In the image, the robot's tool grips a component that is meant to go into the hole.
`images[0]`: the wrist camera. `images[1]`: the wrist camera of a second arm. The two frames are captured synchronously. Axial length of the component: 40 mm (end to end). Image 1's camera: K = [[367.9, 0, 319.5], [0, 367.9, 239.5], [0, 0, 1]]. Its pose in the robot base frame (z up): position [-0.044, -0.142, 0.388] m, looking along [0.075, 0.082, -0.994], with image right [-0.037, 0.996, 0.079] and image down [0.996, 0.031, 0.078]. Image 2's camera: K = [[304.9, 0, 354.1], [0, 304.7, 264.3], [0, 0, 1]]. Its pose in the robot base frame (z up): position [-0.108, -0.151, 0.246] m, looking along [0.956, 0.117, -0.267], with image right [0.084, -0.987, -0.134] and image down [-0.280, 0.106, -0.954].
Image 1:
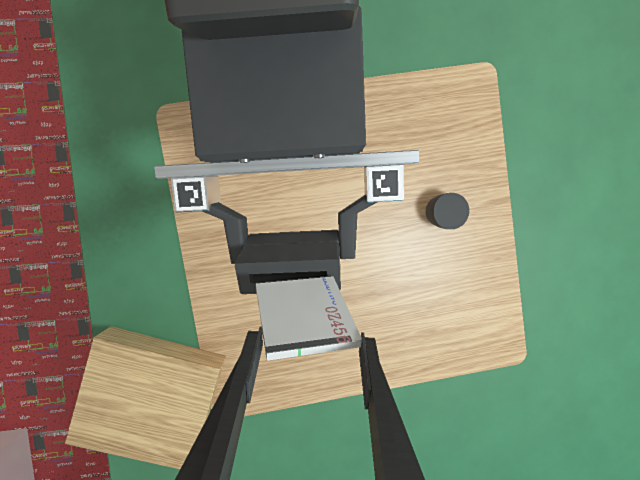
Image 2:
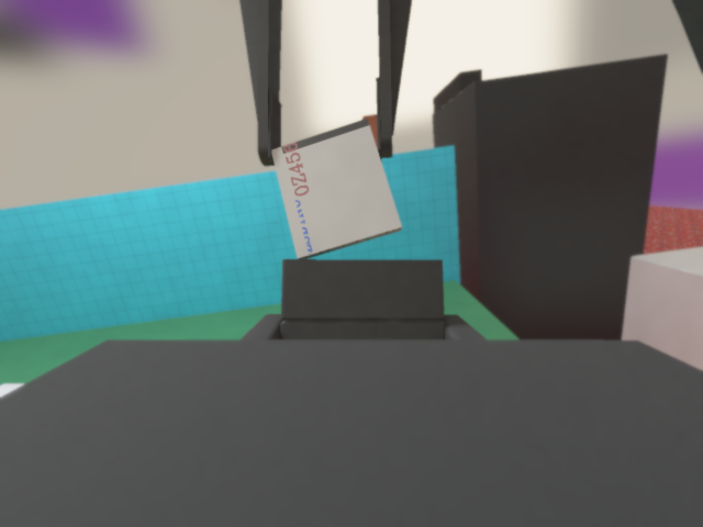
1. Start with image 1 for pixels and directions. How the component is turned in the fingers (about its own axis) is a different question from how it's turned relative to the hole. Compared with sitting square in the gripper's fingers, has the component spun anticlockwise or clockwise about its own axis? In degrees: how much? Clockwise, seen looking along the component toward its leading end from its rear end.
1° clockwise
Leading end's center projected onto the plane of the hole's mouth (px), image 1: (296, 276)
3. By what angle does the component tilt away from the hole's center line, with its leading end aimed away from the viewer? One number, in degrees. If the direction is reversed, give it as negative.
-1
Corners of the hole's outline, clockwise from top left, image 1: (248, 274), (327, 270), (327, 280), (250, 283)
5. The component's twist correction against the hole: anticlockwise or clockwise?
The twist correction is anticlockwise.
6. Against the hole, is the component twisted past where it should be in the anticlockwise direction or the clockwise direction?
clockwise
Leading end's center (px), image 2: (349, 244)
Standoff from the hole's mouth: 6 mm
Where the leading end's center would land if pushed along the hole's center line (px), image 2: (349, 262)
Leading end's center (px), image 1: (295, 283)
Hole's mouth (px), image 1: (288, 277)
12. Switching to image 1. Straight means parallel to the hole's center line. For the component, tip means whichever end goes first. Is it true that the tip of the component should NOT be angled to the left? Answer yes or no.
yes
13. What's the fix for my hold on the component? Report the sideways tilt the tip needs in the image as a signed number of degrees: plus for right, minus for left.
16°
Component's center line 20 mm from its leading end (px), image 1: (304, 312)
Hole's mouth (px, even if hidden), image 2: (361, 262)
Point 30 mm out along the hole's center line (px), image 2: (361, 173)
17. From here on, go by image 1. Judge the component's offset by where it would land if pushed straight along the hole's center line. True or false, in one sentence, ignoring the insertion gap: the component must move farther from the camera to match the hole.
True, it must move farther from the camera.
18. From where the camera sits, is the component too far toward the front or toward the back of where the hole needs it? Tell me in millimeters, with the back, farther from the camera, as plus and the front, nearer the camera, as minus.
-1 mm
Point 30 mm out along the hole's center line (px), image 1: (279, 319)
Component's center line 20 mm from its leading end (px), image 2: (334, 189)
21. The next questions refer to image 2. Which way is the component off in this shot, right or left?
It's off to the left.
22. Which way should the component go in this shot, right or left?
It should go right.
